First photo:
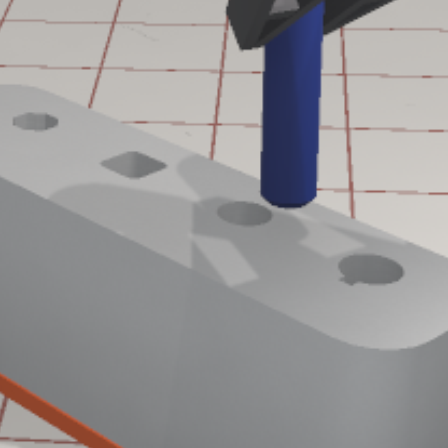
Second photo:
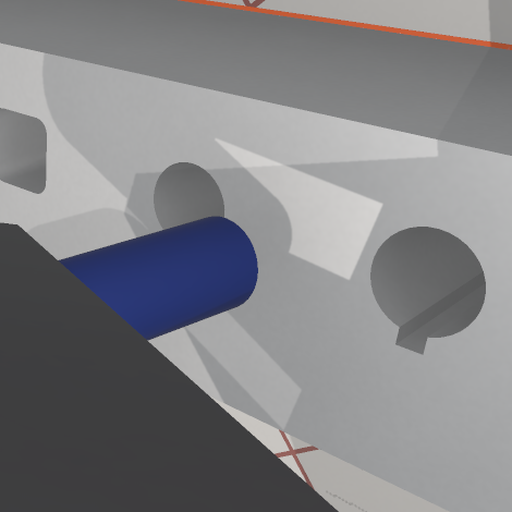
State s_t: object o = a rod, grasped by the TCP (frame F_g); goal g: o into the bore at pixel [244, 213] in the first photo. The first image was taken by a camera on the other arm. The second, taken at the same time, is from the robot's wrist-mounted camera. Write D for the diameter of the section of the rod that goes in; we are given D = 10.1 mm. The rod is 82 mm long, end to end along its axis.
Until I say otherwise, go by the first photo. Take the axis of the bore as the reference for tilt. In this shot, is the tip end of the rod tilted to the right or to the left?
It's tilted to the right.

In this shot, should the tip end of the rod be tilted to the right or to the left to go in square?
It should be tilted to the left.

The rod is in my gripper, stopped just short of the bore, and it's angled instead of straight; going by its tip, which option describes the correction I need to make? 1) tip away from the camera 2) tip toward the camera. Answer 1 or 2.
1

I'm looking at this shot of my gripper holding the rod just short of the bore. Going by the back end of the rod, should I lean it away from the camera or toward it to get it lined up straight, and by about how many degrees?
Toward the camera, 5°
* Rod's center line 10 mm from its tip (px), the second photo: (163, 281)
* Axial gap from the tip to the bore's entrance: 7 mm
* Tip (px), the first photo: (288, 201)
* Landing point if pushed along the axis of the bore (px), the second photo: (264, 242)
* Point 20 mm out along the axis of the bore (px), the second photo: (70, 252)
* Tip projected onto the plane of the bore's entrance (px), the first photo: (285, 235)

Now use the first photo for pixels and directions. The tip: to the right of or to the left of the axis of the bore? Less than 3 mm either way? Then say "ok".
Right

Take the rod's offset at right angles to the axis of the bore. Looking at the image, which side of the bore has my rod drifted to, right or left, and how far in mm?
Right, 8 mm
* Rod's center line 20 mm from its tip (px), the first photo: (291, 94)
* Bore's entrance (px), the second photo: (187, 205)
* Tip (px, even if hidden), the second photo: (228, 259)
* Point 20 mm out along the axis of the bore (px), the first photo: (252, 113)

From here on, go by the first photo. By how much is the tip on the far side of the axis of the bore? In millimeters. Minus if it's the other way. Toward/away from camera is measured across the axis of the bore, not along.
-8

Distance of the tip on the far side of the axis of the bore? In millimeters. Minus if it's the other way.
-8

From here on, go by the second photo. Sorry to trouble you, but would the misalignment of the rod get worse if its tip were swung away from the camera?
No

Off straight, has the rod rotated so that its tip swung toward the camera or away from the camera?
Toward the camera
